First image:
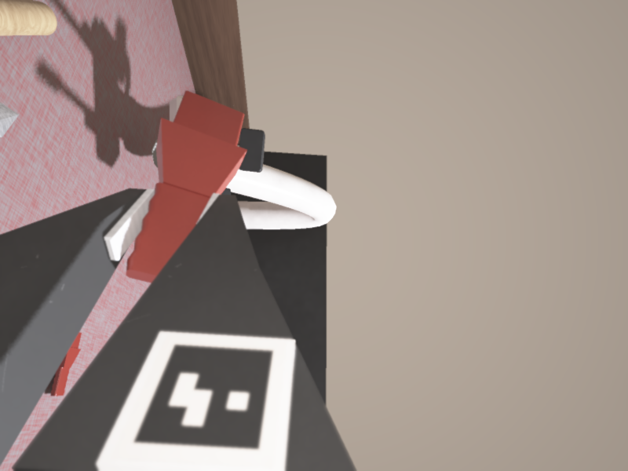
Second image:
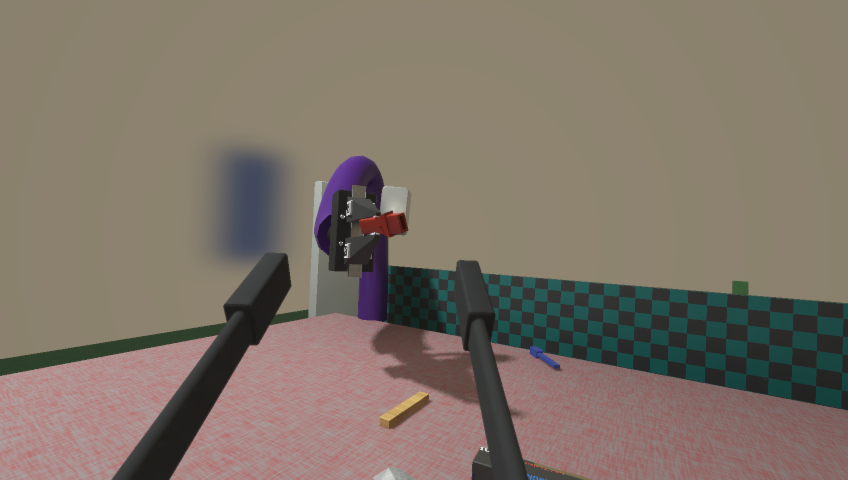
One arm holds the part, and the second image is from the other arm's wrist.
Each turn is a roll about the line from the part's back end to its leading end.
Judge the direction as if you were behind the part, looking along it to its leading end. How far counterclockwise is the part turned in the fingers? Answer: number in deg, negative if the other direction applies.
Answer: -23

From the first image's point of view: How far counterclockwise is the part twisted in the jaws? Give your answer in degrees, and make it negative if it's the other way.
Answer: -23
